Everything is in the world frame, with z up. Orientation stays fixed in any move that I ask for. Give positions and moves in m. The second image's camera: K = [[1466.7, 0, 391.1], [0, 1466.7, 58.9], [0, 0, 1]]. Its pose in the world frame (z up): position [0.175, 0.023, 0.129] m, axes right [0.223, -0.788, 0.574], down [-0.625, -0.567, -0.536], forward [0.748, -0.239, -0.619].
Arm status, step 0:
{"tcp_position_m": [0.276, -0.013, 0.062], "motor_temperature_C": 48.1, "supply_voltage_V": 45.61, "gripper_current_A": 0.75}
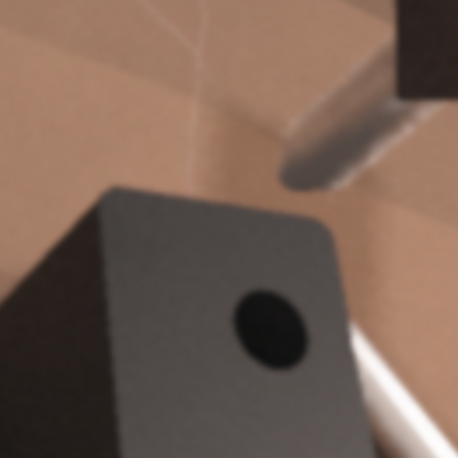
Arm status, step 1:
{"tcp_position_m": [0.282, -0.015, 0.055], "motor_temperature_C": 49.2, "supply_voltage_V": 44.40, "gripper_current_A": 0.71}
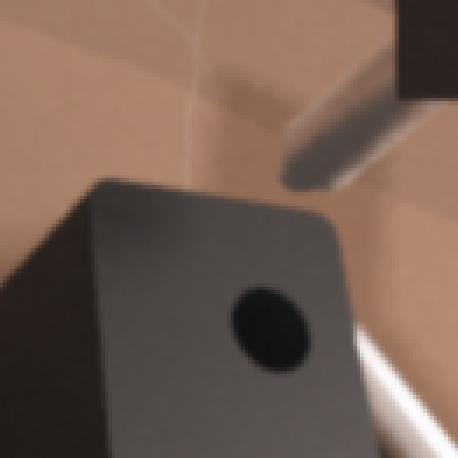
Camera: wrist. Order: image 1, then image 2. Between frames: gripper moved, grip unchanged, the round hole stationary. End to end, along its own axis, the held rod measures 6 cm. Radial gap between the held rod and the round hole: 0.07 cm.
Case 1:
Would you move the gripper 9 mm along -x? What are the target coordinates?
[0.273, -0.015, 0.055]
